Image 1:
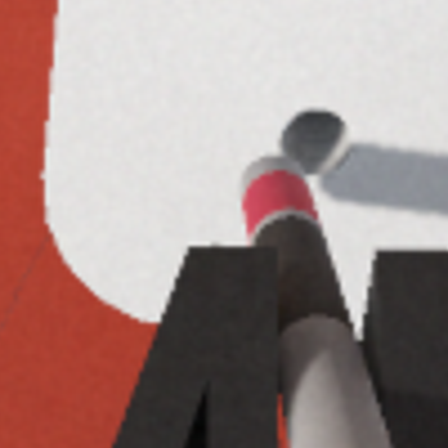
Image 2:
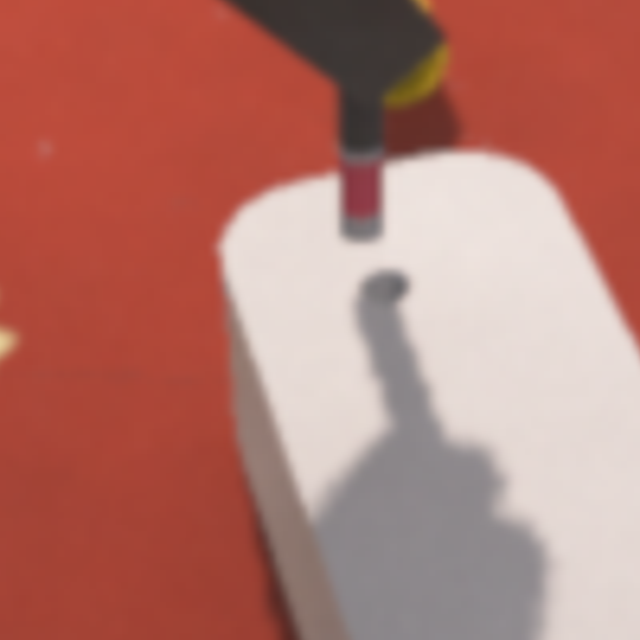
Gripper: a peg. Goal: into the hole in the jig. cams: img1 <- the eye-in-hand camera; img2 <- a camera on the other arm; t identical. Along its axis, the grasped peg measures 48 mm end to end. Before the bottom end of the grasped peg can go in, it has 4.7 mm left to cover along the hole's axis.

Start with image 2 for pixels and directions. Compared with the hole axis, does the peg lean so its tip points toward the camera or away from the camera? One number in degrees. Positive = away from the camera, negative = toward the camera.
1
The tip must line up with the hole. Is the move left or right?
right
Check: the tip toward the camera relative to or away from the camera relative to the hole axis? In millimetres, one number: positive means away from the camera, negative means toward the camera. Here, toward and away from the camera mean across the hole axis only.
2.7
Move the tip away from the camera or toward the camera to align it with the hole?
toward
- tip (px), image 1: (273,185)
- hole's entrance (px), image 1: (317,144)
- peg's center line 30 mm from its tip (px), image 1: (327,397)
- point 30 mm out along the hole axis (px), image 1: (362,343)
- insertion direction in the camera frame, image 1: [-0.05, -0.31, 0.95]
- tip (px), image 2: (361,231)
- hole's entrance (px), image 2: (386,285)
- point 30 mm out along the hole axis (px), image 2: (375,34)
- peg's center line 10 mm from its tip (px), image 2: (361,151)
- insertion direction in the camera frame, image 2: [0.01, 0.88, 0.48]
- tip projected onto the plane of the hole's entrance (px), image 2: (363,268)
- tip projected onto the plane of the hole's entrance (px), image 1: (269,160)
